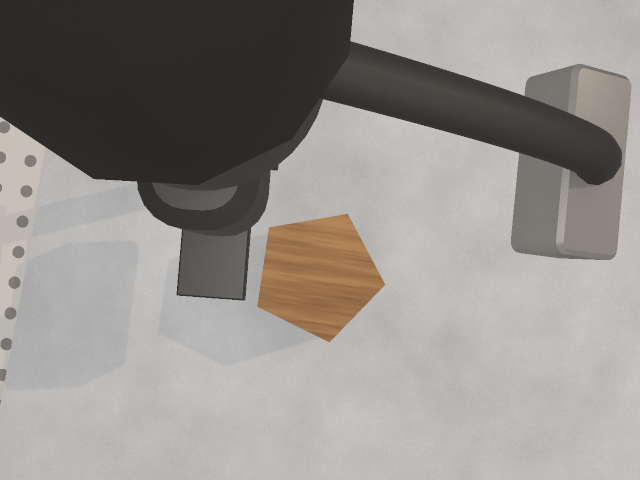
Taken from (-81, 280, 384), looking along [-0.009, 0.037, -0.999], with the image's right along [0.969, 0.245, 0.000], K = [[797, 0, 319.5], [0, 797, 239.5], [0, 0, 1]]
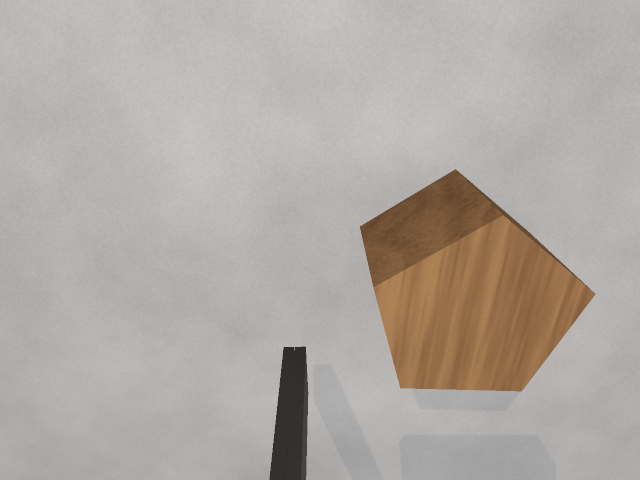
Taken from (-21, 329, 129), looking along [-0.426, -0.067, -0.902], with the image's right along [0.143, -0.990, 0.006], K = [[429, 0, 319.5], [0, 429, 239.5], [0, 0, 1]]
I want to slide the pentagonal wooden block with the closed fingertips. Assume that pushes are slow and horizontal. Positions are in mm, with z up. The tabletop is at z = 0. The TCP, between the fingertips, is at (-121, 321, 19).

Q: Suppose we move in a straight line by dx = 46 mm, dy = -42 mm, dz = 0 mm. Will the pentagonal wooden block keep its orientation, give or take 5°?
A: No.

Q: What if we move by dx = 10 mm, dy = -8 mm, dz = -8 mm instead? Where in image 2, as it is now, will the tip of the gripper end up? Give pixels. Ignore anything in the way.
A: (323, 331)
